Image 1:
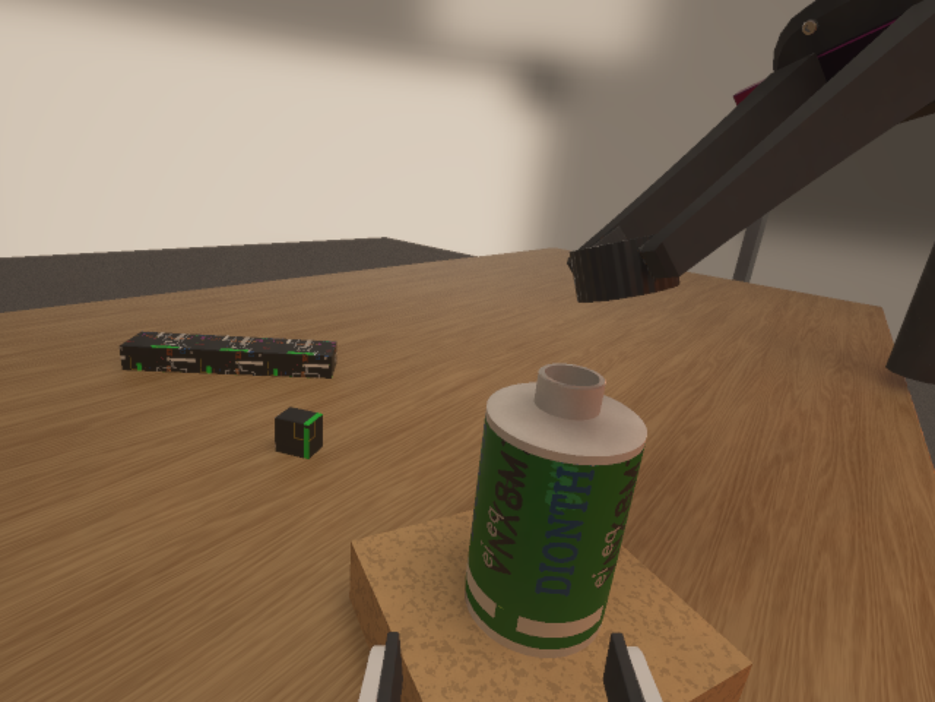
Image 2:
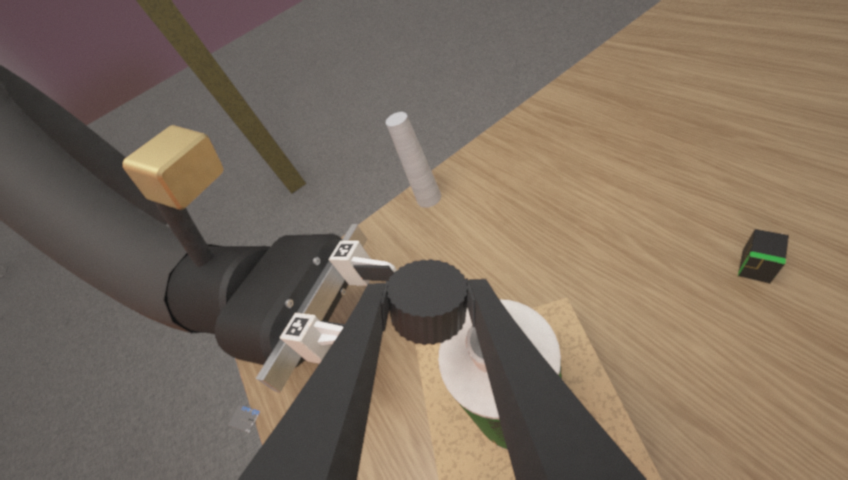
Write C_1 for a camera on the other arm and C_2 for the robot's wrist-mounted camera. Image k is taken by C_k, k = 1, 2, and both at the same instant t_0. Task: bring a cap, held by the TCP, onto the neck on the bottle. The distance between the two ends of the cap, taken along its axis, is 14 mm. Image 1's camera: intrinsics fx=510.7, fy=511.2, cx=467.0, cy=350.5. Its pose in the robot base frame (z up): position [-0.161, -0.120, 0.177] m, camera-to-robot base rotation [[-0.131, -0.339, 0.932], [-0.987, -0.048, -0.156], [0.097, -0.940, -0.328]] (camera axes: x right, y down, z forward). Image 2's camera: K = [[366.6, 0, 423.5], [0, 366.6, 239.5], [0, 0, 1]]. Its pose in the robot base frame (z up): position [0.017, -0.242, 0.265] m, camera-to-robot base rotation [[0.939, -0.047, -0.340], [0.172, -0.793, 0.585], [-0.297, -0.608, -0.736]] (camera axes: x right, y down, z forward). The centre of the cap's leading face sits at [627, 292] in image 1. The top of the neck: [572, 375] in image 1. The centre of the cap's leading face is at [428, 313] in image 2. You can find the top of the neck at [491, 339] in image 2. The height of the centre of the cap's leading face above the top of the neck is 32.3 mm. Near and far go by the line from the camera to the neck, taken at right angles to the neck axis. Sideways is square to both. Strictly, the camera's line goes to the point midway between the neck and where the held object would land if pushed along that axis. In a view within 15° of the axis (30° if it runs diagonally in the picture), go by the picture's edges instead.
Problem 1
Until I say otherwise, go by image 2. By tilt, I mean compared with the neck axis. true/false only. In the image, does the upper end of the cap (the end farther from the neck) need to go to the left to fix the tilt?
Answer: true

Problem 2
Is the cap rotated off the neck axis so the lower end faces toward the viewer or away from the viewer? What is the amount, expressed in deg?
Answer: 7° toward

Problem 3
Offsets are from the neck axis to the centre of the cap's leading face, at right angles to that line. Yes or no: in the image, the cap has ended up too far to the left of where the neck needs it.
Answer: Yes

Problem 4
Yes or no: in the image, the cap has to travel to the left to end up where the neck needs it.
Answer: No

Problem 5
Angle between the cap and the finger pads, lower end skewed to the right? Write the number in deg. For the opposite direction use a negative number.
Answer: 0
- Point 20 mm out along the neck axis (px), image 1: [582, 316]
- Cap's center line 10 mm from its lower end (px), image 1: [621, 257]
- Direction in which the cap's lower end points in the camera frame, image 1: [0.20, 0.97, 0.15]
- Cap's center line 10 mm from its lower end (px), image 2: [427, 294]
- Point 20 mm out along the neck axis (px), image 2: [482, 318]
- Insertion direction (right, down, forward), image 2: [0.30, 0.61, 0.74]
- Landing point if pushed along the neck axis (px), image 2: [450, 348]
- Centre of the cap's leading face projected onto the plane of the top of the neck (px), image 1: [605, 397]

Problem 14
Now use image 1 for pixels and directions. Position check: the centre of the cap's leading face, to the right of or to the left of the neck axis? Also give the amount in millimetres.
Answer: 11.4 mm right

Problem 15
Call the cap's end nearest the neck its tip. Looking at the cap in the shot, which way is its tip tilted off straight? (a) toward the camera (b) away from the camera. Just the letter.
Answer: a

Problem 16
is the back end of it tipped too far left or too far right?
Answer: left
